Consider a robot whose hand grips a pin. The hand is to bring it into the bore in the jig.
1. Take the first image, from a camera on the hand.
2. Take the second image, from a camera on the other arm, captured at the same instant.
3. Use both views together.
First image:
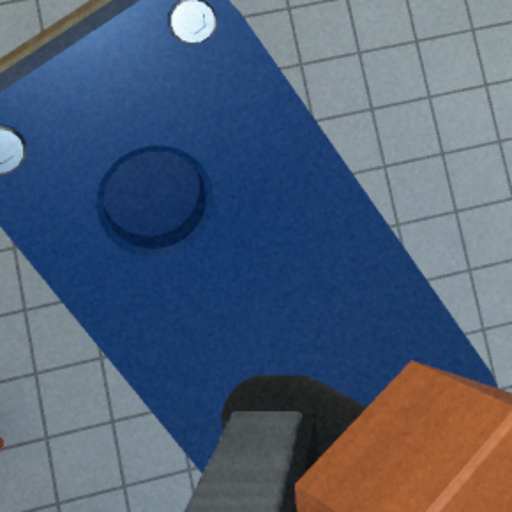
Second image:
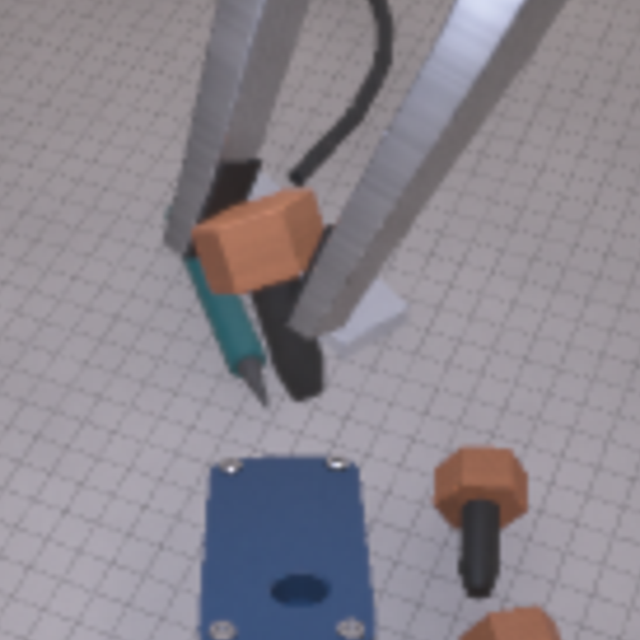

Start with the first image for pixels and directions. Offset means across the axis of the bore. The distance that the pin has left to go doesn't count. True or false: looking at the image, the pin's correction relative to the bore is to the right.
False

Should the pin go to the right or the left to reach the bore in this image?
The left

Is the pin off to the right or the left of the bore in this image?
The right

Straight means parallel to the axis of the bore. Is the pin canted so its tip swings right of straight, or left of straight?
Left

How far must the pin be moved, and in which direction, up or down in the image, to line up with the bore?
13.1 mm up
